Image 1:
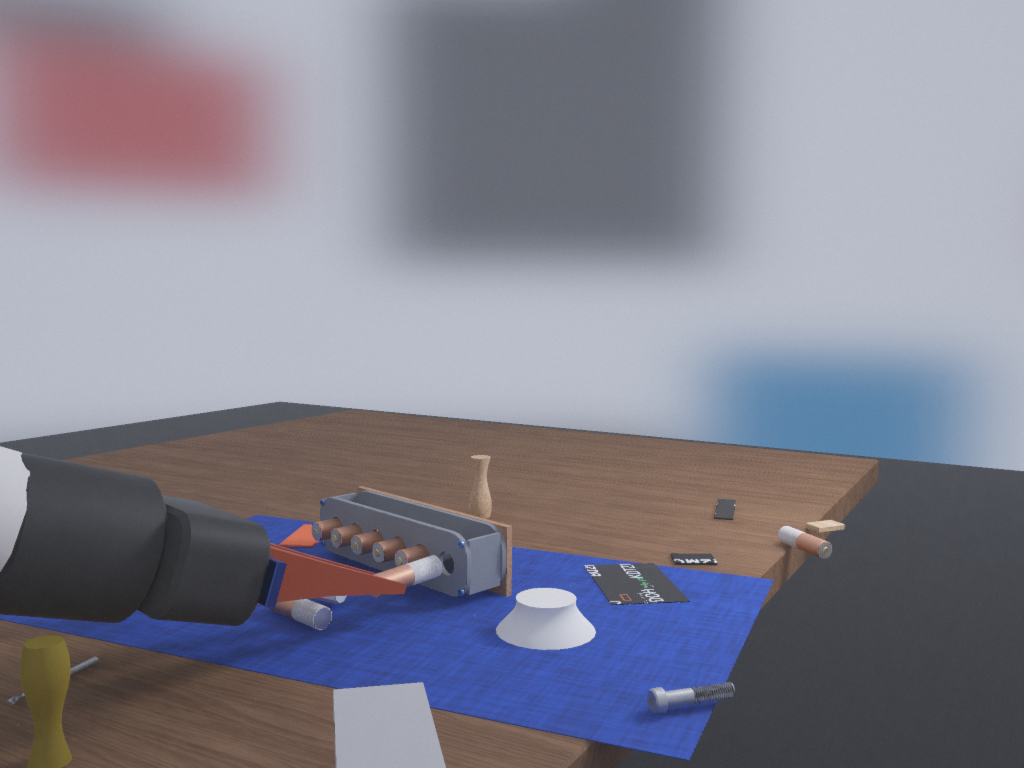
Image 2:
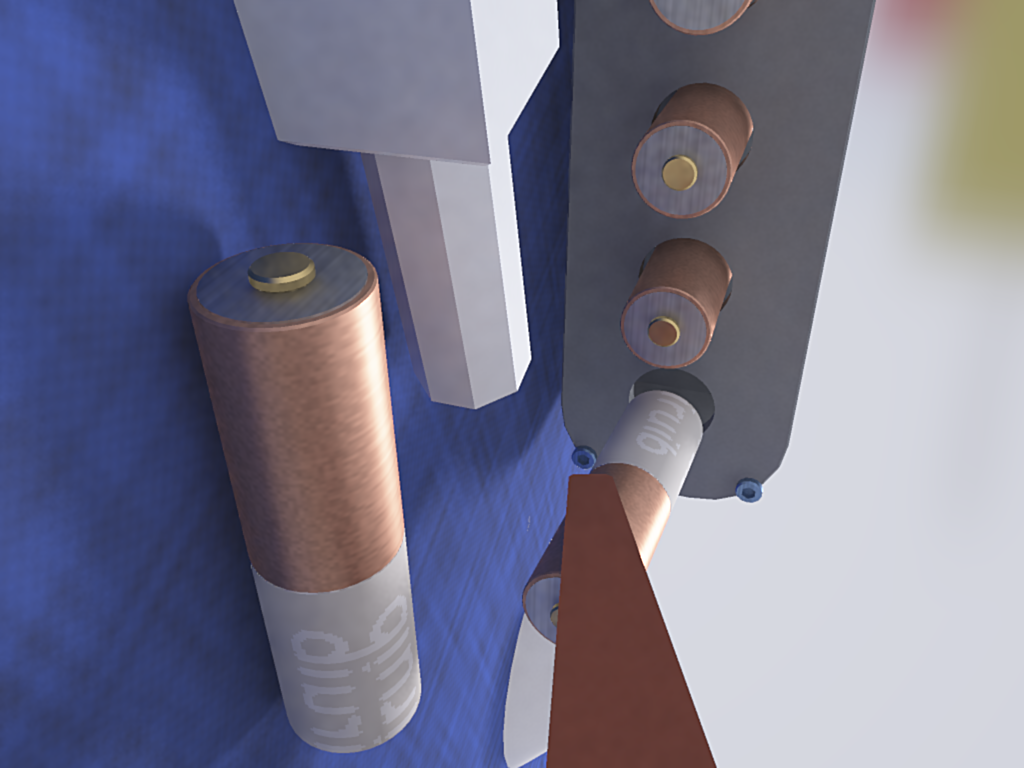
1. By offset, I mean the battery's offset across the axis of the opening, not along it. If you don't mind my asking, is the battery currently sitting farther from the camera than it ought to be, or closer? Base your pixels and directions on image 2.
closer
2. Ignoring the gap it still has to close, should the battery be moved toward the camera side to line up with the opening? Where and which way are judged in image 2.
No
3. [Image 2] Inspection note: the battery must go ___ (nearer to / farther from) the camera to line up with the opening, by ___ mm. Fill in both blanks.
Farther from, 1.0 mm
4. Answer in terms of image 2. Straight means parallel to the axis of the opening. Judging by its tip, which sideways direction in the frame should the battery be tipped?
Left
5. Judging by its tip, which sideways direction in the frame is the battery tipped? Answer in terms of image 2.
Right
